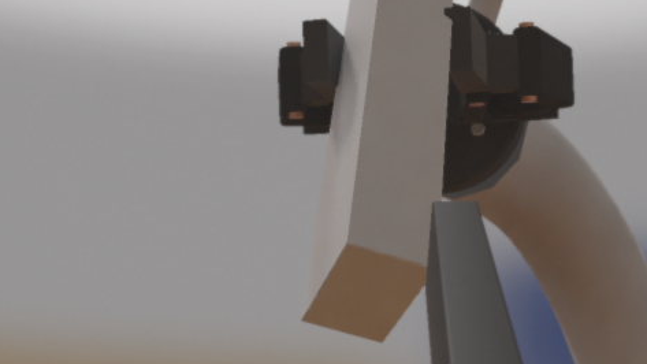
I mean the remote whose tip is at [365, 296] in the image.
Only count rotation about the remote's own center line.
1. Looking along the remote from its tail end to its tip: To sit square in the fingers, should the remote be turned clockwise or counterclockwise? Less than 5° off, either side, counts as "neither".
Clockwise
